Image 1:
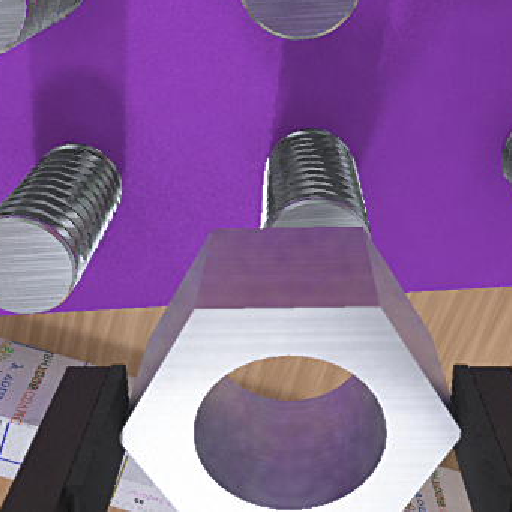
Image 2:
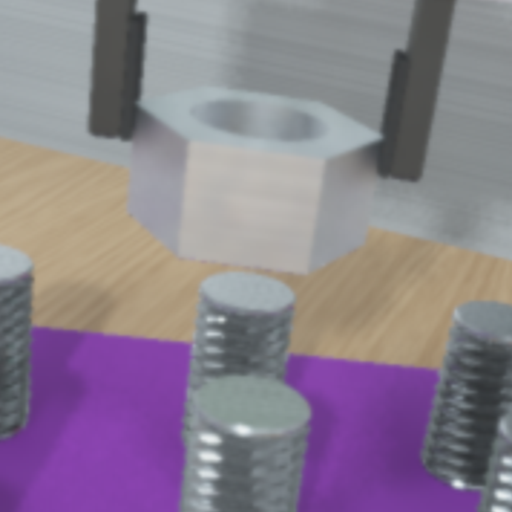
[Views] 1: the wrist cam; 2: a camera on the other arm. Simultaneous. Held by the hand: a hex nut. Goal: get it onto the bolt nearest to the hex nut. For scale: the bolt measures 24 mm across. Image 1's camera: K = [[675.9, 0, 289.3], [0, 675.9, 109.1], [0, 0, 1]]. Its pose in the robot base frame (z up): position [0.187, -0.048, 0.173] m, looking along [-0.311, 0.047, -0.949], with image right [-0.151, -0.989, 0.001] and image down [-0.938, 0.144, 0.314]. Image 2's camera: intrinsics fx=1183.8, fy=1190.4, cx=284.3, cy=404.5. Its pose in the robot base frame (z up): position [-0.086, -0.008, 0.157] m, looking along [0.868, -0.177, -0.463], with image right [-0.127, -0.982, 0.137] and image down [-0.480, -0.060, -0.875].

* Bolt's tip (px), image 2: (252, 401)
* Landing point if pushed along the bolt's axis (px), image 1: (289, 233)
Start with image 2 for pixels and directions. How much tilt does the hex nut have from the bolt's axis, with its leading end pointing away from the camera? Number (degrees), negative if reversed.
0
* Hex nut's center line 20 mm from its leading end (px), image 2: (260, 122)
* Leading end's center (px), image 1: (289, 336)
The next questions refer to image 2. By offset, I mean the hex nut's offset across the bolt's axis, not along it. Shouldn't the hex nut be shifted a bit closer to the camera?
Yes
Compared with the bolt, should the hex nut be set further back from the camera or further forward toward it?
Further forward
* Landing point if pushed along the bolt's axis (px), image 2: (225, 388)
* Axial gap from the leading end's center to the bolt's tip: 33.1 mm
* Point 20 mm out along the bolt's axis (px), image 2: (266, 307)
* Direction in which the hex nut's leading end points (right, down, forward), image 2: [-0.14, 0.88, 0.46]
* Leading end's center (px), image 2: (246, 229)
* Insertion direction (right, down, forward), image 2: [-0.14, 0.88, 0.46]
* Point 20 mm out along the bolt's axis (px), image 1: (321, 308)
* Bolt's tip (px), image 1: (316, 250)
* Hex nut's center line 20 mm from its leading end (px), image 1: (290, 434)
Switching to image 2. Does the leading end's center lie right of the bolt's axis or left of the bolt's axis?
Left
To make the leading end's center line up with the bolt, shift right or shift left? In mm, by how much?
Right, 5.6 mm
